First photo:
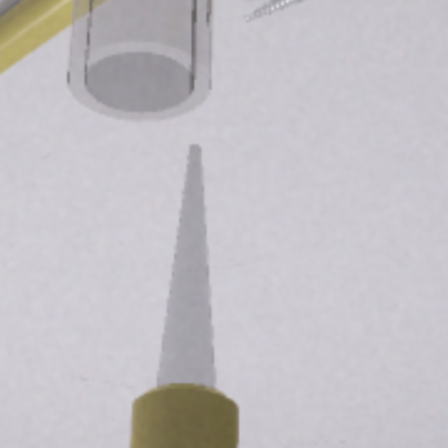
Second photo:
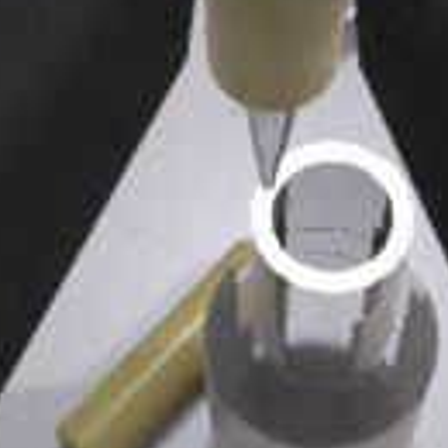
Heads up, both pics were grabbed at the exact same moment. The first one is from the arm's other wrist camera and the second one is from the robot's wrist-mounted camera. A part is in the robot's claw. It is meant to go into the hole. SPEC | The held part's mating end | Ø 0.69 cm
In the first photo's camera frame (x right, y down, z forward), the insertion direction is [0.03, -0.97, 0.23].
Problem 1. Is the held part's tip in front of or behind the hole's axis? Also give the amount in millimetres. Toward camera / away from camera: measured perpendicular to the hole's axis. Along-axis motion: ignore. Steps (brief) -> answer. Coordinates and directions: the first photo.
The first photo: leading end at x=195, y=147, hole at x=139, y=83
The second photo: leading end at x=268, y=185, hole at x=332, y=215
Let g be the gap along the axis, d the offset away from the first photo's camera, and s the offset to the right in the first photo
s ≈ 7.3 mm
In the first photo it looks 7.6 mm out along the axis: 0.83 g + 0.56 d - 0.02 s = 7.6
In the second photo it looks 2.6 mm out along the axis: 0.39 g + 0.92 d - 0.04 s = 2.6
Solving: g = 10.1 mm, d = -1.1 mm
So: 1.1 mm in front
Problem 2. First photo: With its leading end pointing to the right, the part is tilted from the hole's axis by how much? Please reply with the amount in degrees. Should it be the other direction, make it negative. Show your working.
Leading end at x=195, y=147
30 mm back along its center line: x=186, y=367
If it were straight, that would be at x=190, y=373
The difference has a component of 4.1 px to the left
At about 8.87 px/mm, that's 4.1 / 8.87 = 0.5 mm
Its rear end leans asin(0.5 / 30) = 1° that way, so its leading end points to the right
So: 1
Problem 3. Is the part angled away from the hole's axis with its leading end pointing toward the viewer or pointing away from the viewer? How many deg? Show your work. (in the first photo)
Leading end at x=195, y=147
30 mm back along its center line: x=186, y=367
If it were straight, that would be at x=190, y=373
The difference has a component of 5.8 px toward the viewer
At about 3.09 px/mm, that's 5.8 / 3.09 = 1.9 mm
Its rear end leans asin(1.9 / 30) = 4° that way, so its leading end points away from the viewer
So: 4° away
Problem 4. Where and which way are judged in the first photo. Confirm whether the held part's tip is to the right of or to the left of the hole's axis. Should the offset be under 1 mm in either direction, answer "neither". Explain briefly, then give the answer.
Leading end at x=195, y=147, hole at x=139, y=83
Gap along the axis ≈ 10.0 mm
Pushed straight in, it lands at x=196, y=80
Its miss has a component of 57.3 px to the right
Scale that way ≈ 7.9 px/mm
Offset = 57.3 / 7.9 = 7.3 mm
So: Right
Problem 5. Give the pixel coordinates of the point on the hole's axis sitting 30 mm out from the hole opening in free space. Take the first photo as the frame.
x=129, y=295
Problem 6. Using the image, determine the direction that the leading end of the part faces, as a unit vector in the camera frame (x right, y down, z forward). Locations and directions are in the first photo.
[0.04, -0.96, 0.29]
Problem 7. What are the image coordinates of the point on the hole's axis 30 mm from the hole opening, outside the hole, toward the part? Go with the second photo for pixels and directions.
x=343, y=98
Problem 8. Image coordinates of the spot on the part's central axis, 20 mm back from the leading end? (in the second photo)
x=270, y=115
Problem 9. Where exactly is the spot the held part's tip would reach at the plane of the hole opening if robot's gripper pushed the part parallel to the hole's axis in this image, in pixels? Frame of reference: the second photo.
x=267, y=220
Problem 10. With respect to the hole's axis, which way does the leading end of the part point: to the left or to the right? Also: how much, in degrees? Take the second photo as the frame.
1° left
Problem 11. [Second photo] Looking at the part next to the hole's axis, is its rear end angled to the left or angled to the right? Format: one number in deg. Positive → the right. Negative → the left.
1
